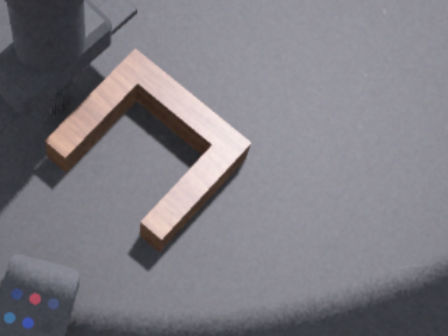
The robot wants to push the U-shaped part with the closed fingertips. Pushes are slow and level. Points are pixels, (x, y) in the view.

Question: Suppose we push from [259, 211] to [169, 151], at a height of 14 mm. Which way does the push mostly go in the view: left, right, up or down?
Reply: left

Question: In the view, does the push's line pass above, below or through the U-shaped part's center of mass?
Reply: Through it

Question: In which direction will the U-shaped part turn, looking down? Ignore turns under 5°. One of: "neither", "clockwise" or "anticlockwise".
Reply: neither
